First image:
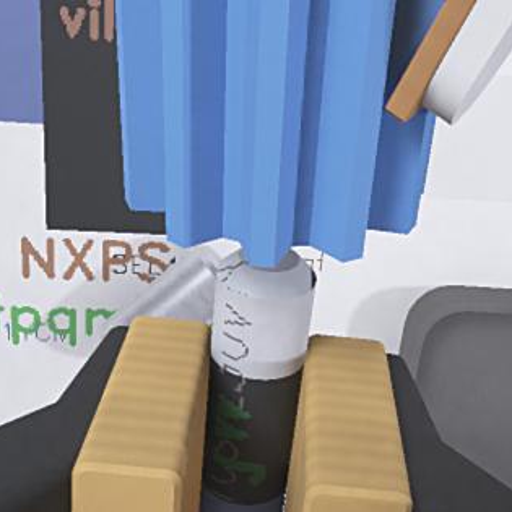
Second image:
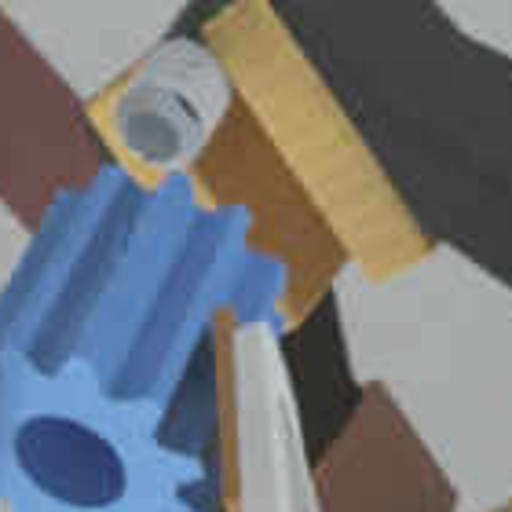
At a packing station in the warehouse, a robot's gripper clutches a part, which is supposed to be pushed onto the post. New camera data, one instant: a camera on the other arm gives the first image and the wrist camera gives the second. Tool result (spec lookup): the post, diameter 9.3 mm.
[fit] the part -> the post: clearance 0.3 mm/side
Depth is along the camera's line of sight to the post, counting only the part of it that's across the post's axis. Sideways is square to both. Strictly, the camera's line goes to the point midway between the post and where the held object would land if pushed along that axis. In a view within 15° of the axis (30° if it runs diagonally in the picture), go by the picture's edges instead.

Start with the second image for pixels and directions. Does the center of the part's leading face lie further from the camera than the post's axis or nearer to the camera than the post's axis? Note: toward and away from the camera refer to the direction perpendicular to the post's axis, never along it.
Further
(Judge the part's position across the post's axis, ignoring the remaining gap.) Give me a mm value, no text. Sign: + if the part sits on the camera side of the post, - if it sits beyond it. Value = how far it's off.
-3.2
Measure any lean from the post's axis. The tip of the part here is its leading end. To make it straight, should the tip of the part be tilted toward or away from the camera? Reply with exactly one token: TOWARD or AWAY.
AWAY
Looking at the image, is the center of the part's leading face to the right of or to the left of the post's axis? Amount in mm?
Right, 7.4 mm
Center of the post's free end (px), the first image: (268, 256)
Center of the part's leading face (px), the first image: (275, 186)
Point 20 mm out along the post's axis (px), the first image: (293, 34)
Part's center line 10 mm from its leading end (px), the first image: (282, 61)
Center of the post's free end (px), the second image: (152, 137)
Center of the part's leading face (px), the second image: (166, 269)
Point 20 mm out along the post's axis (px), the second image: (70, 264)
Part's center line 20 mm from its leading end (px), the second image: (83, 434)
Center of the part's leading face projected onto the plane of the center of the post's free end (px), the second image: (204, 201)
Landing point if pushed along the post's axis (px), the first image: (262, 301)
